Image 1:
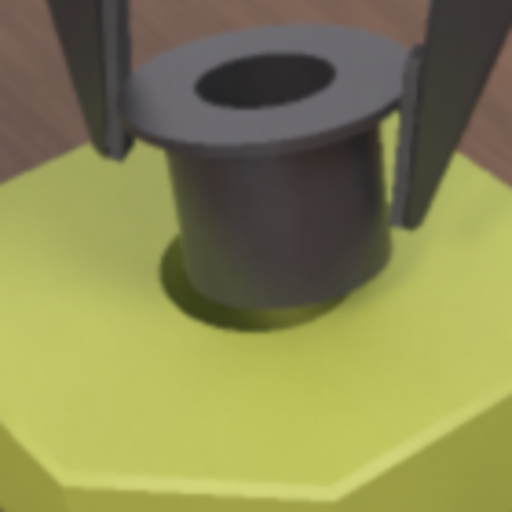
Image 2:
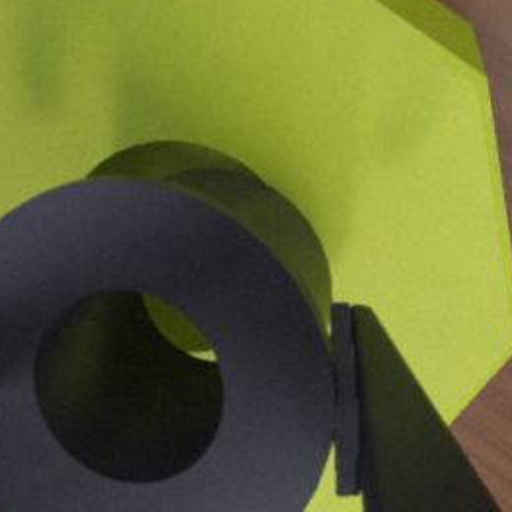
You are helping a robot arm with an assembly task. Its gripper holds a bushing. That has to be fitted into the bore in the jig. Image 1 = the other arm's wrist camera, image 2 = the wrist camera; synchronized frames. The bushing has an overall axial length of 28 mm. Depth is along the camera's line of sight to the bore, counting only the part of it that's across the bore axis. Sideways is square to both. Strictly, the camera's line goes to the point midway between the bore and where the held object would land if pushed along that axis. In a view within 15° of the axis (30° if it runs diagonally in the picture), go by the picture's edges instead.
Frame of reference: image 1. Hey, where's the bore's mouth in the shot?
[261, 264]
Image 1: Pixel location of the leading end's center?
[289, 257]
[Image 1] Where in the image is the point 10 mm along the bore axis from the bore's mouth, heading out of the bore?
[256, 213]
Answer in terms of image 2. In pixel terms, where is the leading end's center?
[214, 286]
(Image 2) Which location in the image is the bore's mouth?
[178, 250]
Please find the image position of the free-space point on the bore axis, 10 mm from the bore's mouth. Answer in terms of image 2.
[159, 289]
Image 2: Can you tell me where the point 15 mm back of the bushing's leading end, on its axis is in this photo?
[173, 333]
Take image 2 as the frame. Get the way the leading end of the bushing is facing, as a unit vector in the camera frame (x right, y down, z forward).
[0.19, -0.10, 0.98]
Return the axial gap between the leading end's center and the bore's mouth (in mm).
4.6
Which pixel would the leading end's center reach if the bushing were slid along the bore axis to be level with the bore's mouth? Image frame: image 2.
[220, 268]
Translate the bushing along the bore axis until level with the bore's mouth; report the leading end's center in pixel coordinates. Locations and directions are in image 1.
[291, 280]
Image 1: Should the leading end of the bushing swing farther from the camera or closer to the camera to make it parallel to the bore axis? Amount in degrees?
12° farther
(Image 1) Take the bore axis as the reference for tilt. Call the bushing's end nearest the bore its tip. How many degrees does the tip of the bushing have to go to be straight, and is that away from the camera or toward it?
12°, away from the camera
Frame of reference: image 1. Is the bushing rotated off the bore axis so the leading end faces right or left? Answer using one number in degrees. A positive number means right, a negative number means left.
+3
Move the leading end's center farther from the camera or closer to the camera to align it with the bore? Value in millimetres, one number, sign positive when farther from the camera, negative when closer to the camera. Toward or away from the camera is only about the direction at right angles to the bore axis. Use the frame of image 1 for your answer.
+4.5
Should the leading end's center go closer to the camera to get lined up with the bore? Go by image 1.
No
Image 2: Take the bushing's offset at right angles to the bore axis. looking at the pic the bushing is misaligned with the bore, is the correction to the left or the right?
to the left
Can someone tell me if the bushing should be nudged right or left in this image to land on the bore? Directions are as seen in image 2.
It should be nudged left.
